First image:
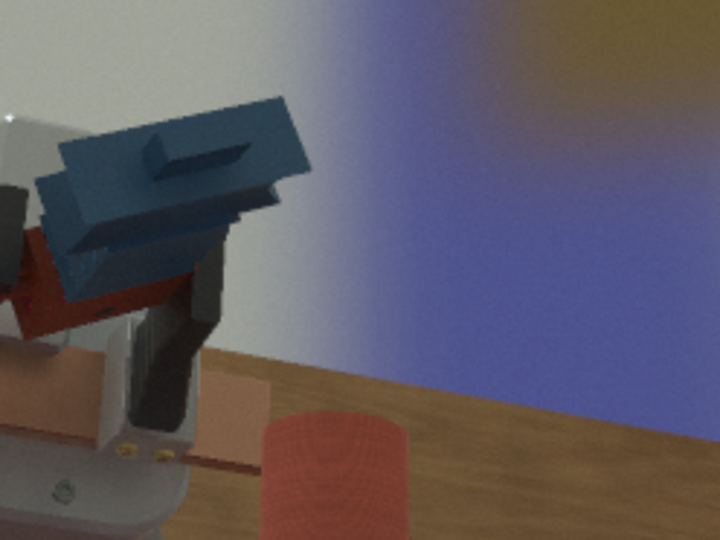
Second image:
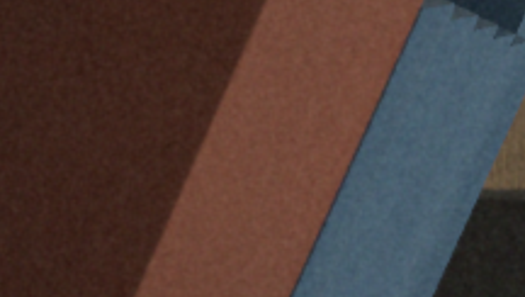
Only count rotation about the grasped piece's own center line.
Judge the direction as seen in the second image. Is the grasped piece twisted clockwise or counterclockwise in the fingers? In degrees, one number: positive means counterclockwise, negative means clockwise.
-25.1
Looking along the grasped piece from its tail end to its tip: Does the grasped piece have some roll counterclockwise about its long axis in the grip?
no
